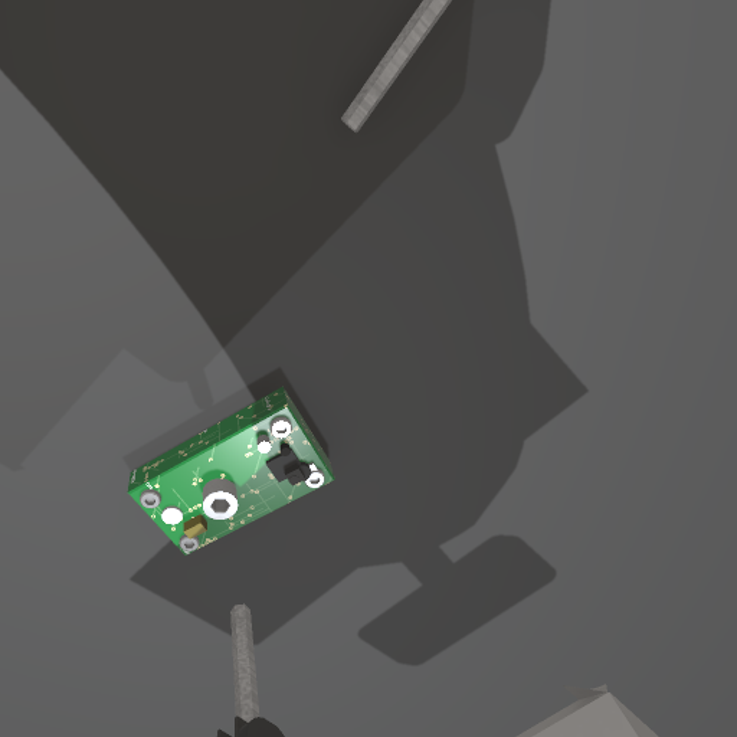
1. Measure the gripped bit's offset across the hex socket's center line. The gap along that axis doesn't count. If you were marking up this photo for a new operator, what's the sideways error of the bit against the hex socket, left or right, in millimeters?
Right, 4 mm

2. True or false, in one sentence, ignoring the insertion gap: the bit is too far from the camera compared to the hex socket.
True, it is too far from the camera.

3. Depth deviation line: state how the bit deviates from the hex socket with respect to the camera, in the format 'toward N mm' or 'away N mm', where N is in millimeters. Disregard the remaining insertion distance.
away 4 mm

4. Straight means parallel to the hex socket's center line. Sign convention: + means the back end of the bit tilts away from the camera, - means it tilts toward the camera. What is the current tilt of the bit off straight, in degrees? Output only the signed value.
-2

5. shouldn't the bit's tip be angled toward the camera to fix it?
yes

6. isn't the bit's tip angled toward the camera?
no
